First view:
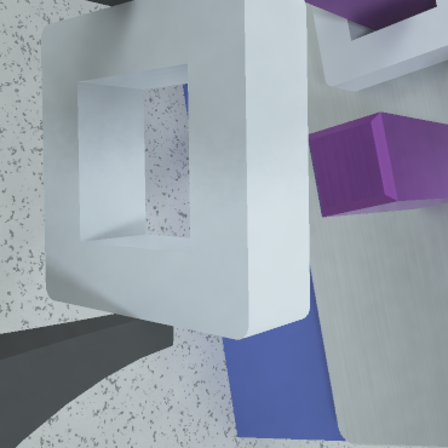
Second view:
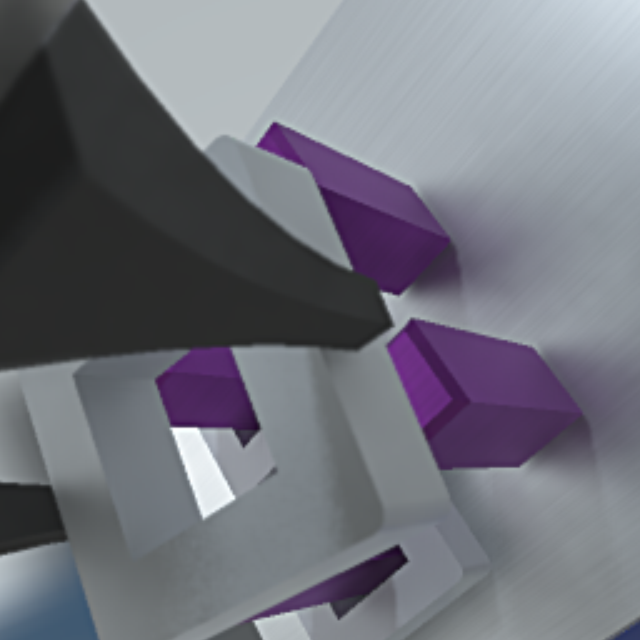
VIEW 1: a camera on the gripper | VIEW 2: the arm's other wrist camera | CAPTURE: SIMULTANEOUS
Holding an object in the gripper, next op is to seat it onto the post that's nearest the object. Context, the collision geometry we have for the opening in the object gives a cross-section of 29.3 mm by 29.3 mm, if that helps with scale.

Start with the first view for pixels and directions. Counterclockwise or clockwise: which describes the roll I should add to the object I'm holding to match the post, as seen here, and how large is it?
Counterclockwise, 12.2°.
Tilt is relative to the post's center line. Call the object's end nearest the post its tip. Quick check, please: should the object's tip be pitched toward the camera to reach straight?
No
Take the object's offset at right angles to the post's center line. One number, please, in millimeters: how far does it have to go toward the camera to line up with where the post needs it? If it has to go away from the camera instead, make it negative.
+7 mm
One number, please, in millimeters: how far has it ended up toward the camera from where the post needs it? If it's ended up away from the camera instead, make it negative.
-7 mm
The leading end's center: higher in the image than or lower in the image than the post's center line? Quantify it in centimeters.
0.0 cm
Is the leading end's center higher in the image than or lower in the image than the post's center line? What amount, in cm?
0.0 cm
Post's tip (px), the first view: (346, 166)
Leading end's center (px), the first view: (195, 160)
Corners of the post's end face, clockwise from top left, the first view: (310, 139), (370, 121), (384, 194), (322, 208)
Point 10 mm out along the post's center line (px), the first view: (323, 165)
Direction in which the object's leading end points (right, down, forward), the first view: [0.62, -0.02, 0.79]
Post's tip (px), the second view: (398, 394)
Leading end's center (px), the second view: (244, 419)
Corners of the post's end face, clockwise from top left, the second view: (404, 331), (452, 399), (391, 457), (348, 389)
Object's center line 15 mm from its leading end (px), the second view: (165, 418)
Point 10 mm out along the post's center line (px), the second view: (367, 391)
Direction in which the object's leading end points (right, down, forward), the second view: [0.56, -0.02, 0.83]
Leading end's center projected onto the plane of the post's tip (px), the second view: (409, 426)
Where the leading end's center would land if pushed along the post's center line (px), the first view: (321, 165)
